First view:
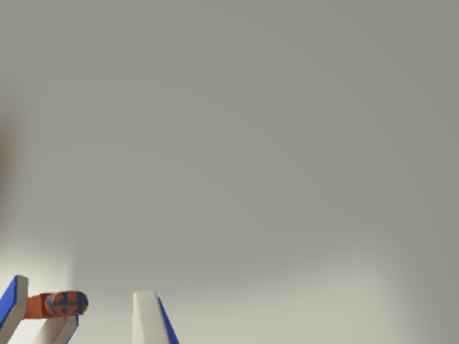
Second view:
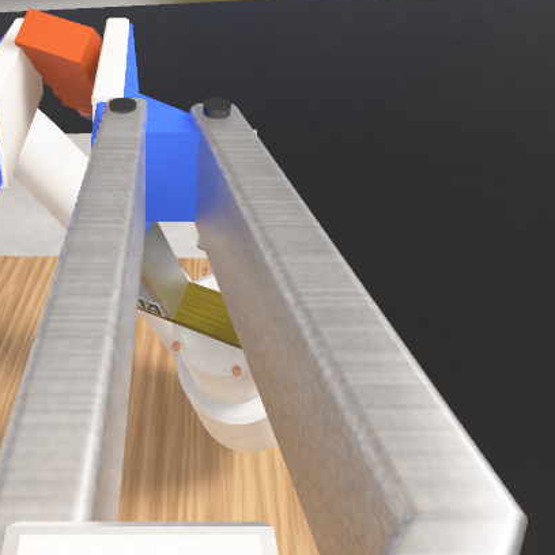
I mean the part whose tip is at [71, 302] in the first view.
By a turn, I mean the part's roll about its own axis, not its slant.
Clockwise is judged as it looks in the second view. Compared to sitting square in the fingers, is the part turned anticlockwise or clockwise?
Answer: Clockwise
